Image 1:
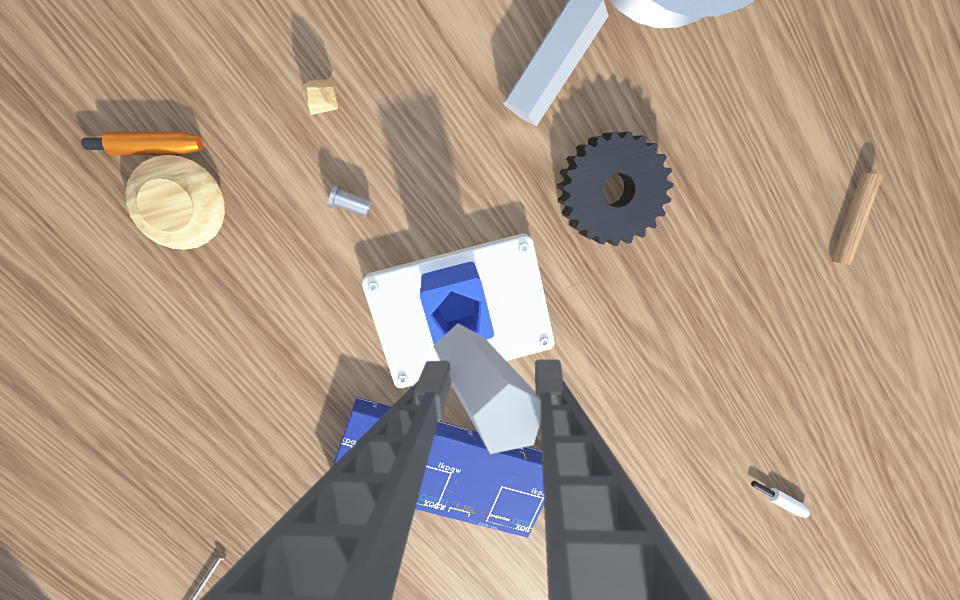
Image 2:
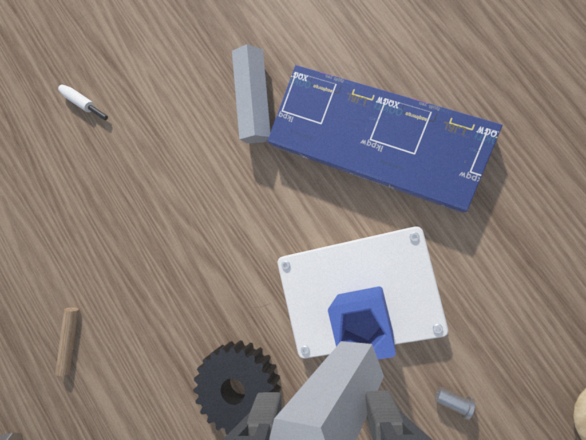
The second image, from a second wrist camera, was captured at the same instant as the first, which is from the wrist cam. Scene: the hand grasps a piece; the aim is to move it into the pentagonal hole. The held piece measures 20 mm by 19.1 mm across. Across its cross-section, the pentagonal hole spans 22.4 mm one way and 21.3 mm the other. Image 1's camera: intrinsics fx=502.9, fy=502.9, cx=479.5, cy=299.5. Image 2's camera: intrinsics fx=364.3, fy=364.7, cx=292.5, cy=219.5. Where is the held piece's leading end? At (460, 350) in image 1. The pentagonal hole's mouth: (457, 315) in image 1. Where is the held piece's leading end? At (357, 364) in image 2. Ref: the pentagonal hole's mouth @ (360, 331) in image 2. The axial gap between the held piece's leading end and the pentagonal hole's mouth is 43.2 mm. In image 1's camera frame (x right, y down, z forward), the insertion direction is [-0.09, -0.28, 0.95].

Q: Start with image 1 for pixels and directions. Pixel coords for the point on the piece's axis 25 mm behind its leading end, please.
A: (477, 374)
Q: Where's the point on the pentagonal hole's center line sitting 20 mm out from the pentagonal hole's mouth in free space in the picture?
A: (460, 330)
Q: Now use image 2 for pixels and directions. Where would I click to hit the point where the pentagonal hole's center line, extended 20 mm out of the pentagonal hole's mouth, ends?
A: (358, 343)
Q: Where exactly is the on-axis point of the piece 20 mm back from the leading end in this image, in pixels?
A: (342, 387)
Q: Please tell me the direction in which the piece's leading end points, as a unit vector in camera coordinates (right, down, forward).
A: [0.41, -0.03, 0.91]
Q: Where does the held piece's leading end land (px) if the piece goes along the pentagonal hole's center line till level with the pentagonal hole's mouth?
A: (363, 332)
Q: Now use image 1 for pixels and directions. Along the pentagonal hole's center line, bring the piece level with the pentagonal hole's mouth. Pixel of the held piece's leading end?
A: (455, 314)
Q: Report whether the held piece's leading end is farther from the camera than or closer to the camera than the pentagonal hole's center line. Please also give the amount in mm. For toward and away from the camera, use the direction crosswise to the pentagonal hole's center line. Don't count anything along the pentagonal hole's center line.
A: 1 mm closer
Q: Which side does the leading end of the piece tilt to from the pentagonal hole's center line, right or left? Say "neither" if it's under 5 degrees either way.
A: left
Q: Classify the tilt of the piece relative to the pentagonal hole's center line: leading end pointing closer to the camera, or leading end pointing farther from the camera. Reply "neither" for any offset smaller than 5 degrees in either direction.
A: neither
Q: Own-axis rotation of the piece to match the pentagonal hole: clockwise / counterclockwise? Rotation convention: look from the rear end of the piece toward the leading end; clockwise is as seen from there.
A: counterclockwise
